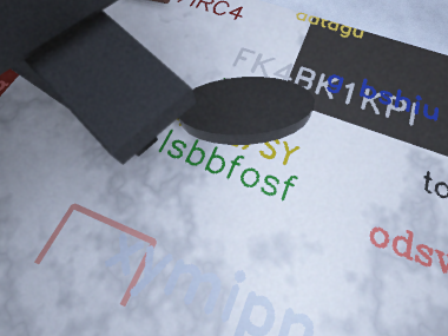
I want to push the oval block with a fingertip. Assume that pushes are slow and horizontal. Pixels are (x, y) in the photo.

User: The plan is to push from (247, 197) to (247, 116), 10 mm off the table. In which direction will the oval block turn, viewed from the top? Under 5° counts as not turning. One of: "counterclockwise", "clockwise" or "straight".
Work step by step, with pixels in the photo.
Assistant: In the photo, it goes mostly up.
The center of mass is at (245, 110).
The push's line passes through the center of mass.
Pushing up, through the center of mass, slides it with almost no turn.
Answer: straight
